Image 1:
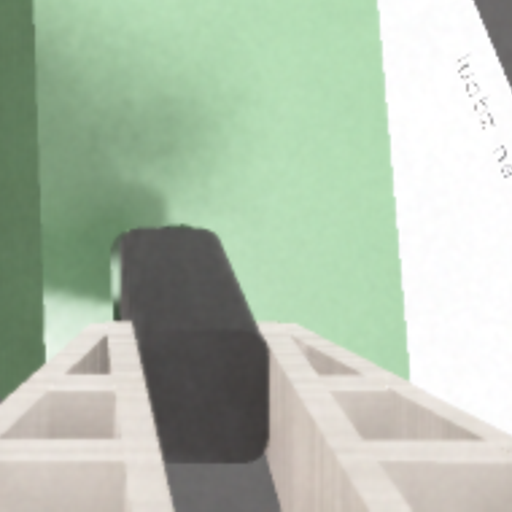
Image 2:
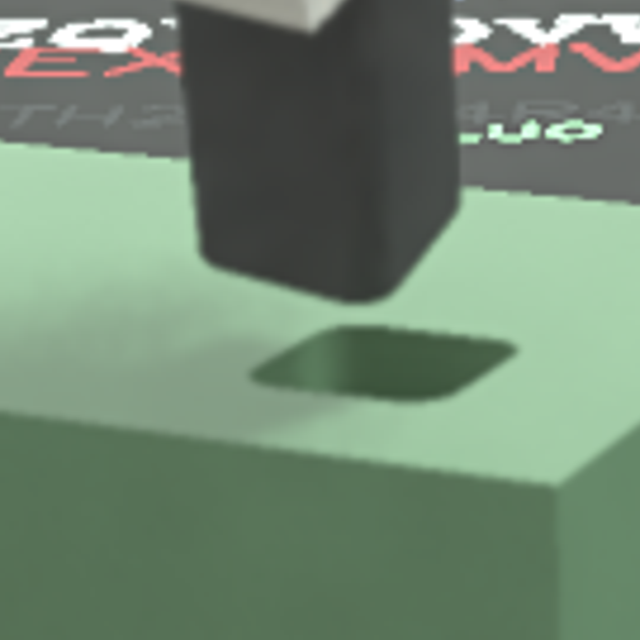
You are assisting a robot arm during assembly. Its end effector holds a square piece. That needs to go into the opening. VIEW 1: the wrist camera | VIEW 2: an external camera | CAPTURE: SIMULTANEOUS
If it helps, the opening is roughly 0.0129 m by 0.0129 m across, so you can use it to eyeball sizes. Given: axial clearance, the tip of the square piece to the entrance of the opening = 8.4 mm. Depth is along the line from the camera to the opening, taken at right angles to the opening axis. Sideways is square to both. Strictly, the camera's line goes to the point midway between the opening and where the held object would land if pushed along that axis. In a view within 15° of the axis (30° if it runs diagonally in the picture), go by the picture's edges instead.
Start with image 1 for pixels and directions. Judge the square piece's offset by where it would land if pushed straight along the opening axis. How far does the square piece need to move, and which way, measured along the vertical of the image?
0.7 mm toward the bottom

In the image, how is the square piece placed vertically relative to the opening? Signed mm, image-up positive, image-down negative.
+0.7 mm
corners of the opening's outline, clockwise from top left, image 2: x=229, y=382, x=336, y=320, x=535, y=343, x=436, y=408
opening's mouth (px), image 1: x=158, y=279

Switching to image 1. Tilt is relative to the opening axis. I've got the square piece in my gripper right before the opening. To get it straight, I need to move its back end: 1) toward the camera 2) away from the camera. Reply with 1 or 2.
2

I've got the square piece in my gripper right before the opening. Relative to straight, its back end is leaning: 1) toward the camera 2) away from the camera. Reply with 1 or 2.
1
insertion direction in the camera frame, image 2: [0.01, 0.96, 0.28]
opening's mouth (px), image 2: x=384, y=362
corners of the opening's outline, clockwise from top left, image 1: x=109, y=231, x=201, y=222, x=207, y=326, x=114, y=340
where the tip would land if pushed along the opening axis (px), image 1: x=141, y=265
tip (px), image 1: x=171, y=279
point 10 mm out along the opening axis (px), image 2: x=379, y=190
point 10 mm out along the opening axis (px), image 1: x=194, y=297

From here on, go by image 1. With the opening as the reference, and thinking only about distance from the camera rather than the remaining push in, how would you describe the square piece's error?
Closer to the camera than the target

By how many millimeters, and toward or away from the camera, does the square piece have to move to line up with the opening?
2.9 mm away from the camera.
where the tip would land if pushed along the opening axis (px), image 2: x=336, y=369
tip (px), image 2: x=330, y=225

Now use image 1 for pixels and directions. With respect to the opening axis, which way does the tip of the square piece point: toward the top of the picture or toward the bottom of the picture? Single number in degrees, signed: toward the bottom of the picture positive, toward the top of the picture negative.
-17

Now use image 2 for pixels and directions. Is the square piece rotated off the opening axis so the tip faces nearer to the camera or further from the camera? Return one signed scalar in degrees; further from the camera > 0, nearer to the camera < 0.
22

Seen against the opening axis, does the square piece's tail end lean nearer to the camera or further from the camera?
nearer
